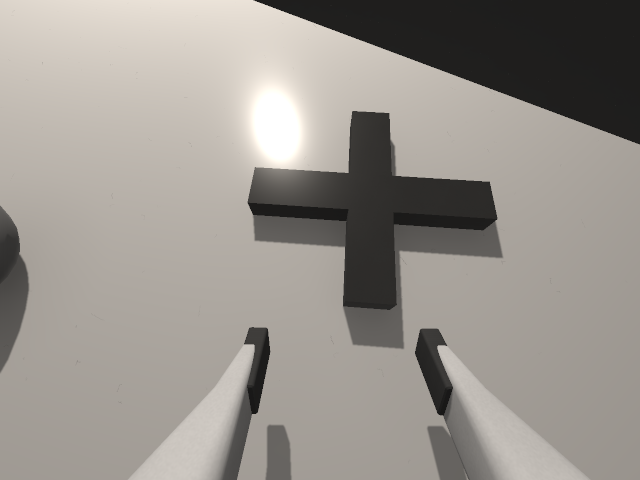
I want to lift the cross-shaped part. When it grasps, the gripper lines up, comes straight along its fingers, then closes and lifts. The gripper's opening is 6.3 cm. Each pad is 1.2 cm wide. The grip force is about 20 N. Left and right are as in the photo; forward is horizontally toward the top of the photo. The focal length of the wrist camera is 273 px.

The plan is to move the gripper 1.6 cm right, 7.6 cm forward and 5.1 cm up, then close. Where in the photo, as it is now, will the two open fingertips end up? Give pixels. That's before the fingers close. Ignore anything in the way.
(306, 112) and (477, 113)

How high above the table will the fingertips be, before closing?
7.9 cm

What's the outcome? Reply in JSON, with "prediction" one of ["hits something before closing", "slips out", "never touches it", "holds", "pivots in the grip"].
{"prediction": "never touches it"}
